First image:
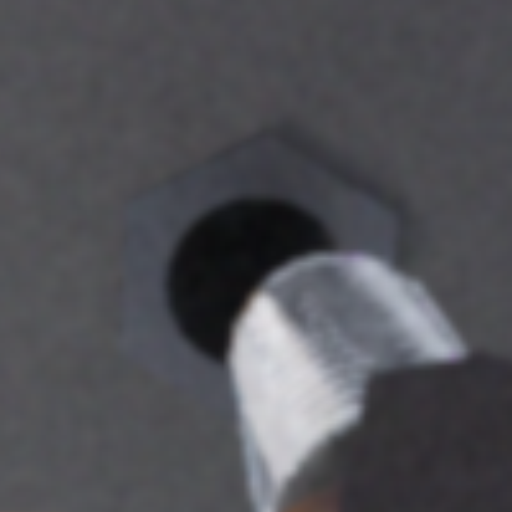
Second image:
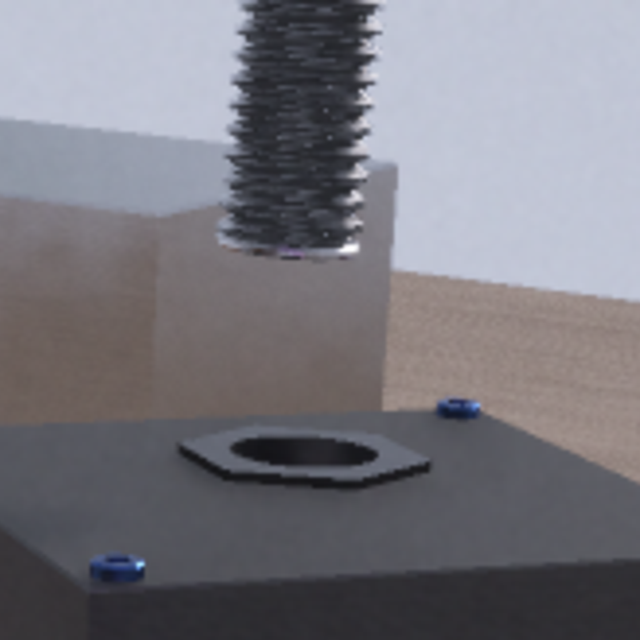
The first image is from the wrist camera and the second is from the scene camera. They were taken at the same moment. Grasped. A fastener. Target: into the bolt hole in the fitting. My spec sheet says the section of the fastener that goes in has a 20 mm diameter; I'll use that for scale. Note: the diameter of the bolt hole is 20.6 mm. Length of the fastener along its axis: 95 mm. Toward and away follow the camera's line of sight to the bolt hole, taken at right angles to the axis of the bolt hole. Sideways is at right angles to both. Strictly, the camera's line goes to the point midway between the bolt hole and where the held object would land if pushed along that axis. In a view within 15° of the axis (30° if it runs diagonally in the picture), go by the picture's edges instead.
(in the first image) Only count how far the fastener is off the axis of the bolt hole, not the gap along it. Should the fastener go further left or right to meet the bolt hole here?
left
